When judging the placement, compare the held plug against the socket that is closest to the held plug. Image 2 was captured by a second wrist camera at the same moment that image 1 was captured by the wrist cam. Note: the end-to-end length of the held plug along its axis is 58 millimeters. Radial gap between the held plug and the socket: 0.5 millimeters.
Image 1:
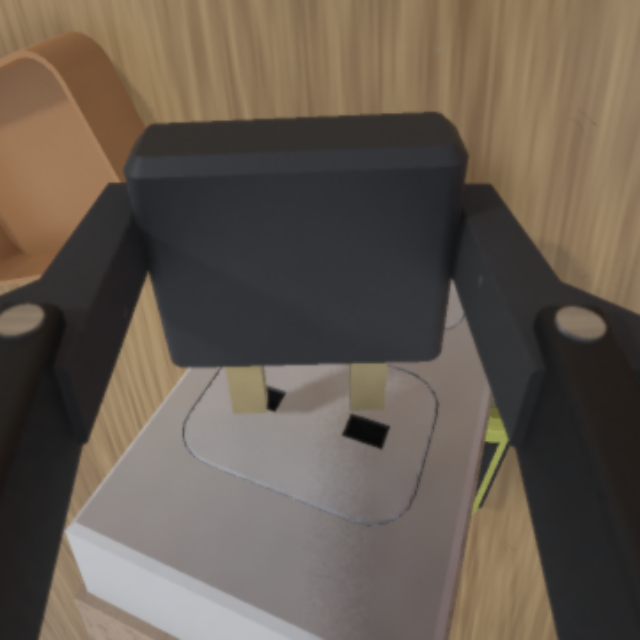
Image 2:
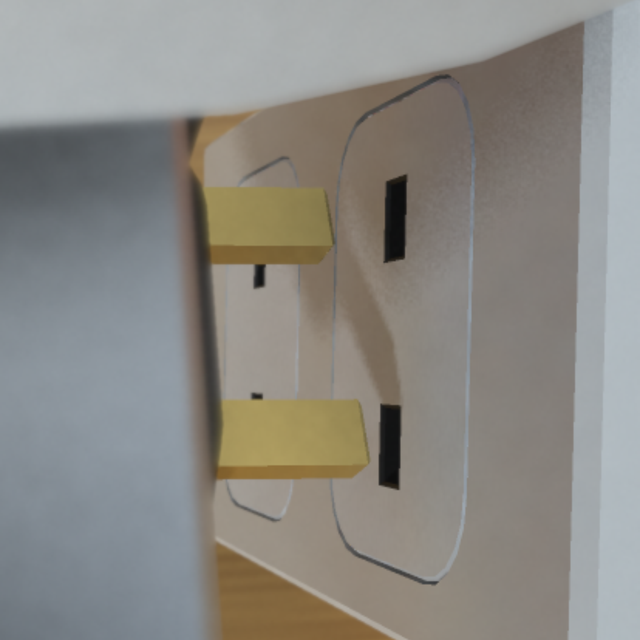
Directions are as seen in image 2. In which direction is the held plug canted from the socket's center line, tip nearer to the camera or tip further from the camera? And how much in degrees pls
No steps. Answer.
Further, 4°

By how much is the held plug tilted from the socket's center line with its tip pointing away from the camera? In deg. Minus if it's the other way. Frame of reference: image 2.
4

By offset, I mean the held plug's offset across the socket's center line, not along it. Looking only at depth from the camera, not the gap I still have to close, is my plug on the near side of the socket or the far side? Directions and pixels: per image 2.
It's on the near side.

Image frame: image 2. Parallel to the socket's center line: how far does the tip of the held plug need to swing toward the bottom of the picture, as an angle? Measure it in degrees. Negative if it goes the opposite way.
1

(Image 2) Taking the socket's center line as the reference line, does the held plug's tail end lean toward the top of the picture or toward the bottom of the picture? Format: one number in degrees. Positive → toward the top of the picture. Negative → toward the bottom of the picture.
-1

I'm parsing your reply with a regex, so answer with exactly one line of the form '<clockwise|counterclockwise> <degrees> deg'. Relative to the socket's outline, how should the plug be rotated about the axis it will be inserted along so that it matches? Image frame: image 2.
clockwise 22 deg
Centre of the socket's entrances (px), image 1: [313, 412]
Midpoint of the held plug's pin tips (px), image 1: [308, 404]
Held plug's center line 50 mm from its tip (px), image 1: [296, 182]
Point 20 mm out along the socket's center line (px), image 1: [314, 339]
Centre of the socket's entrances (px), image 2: [392, 332]
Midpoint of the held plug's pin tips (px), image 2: [342, 329]
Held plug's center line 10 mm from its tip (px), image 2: [239, 329]
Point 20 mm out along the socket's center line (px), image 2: [186, 328]
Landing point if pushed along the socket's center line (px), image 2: [404, 330]
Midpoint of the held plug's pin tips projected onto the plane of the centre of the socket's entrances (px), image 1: [308, 424]
